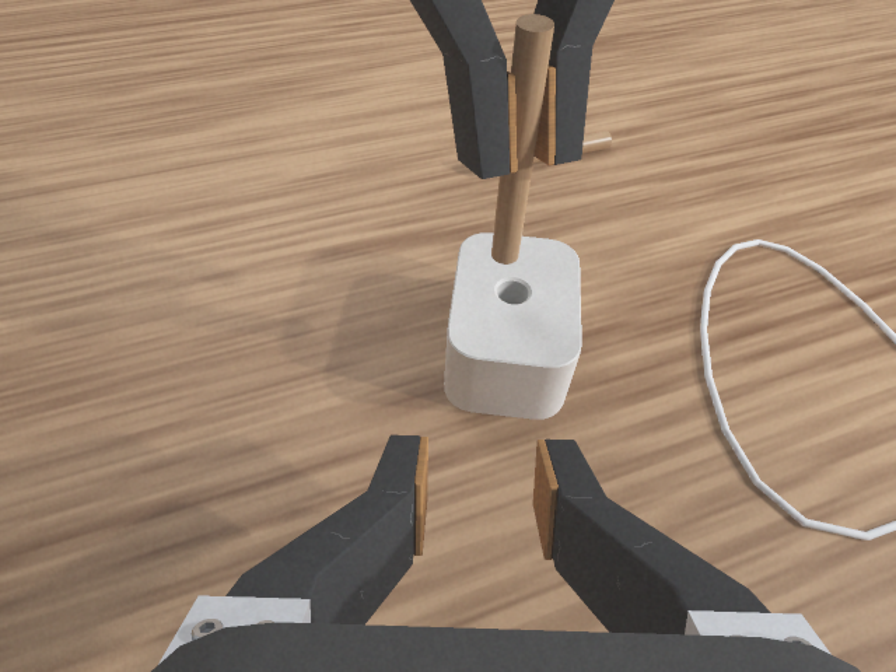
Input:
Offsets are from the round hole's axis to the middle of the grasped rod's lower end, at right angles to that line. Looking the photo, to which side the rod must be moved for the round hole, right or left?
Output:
Right

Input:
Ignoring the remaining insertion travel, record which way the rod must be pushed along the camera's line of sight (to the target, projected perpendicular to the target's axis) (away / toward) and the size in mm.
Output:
Away, 3.9 mm

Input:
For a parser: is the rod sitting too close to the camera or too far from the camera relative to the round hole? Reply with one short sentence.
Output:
It is too close to the camera.
